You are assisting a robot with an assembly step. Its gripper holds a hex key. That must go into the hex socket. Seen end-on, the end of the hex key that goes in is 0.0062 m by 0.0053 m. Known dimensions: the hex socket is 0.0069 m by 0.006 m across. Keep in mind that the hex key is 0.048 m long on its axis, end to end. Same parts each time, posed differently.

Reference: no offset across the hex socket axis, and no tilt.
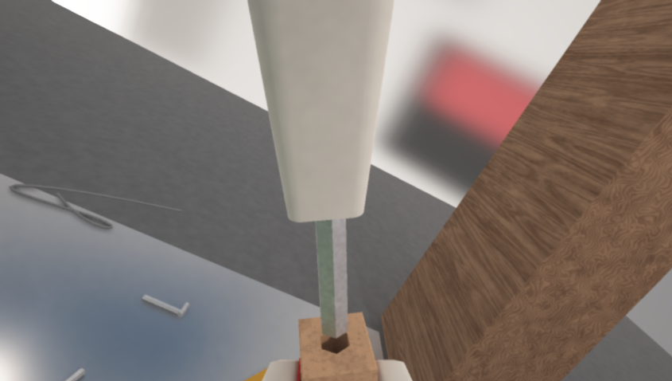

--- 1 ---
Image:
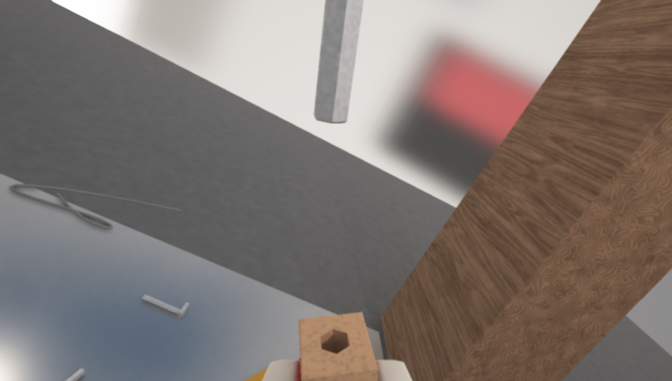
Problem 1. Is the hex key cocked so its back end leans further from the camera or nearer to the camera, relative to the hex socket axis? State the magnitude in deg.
further, 1°
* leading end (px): [329, 120]
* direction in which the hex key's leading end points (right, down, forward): [-0.13, 0.92, 0.38]

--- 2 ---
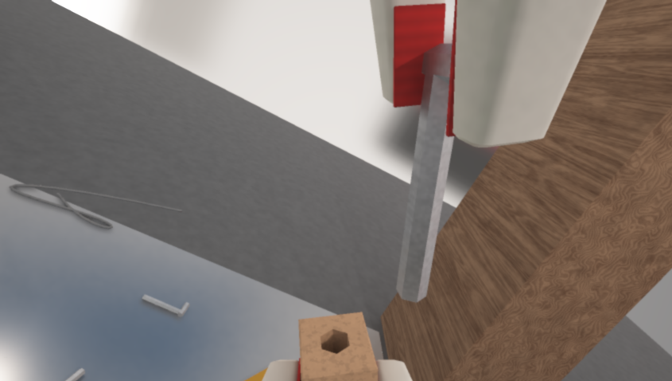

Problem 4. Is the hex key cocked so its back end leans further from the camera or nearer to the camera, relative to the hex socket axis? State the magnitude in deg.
further, 2°
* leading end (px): [410, 294]
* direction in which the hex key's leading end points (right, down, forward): [-0.05, 0.93, 0.37]

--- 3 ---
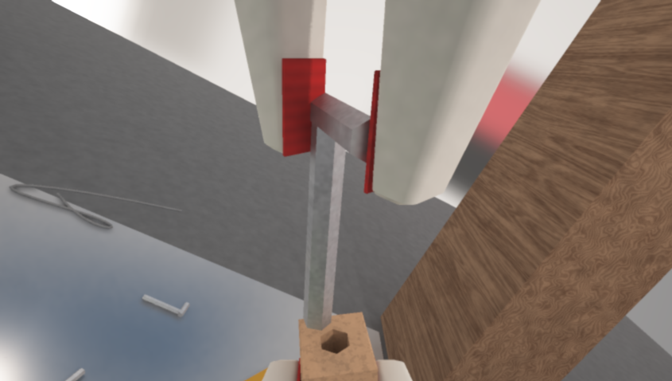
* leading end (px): [316, 321]
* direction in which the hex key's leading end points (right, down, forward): [-0.07, 0.91, 0.40]

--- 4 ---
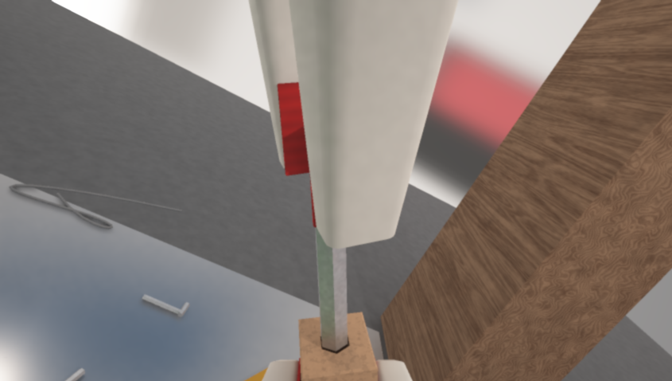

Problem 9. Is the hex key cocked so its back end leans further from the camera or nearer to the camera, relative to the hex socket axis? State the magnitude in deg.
0°
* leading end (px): [334, 340]
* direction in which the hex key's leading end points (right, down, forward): [0.02, 0.92, 0.40]

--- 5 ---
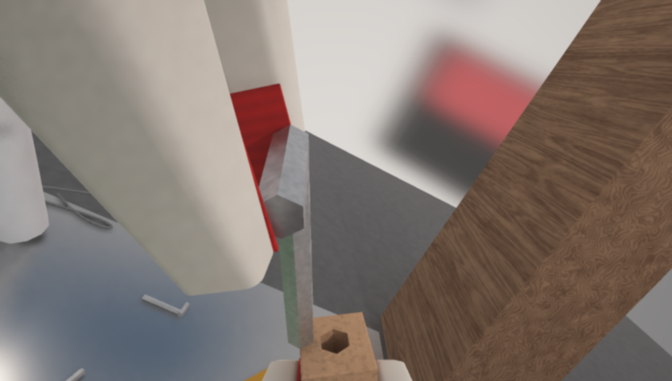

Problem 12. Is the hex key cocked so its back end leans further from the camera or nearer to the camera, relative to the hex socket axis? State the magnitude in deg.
nearer, 10°
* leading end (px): [301, 337]
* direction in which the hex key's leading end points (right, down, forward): [-0.02, 0.83, 0.55]

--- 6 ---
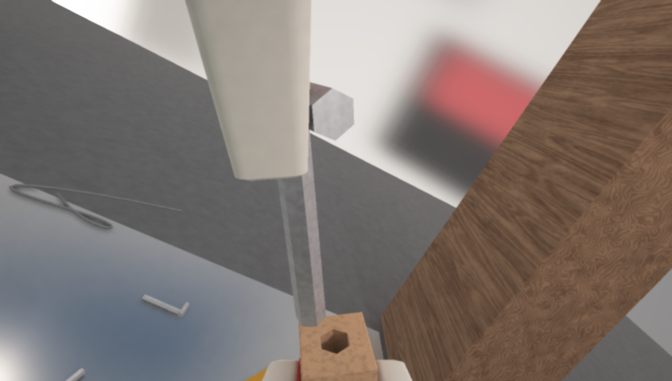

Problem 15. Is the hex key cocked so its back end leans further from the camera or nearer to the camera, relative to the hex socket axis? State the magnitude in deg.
nearer, 1°
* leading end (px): [311, 317]
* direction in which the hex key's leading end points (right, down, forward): [0.05, 0.90, 0.43]
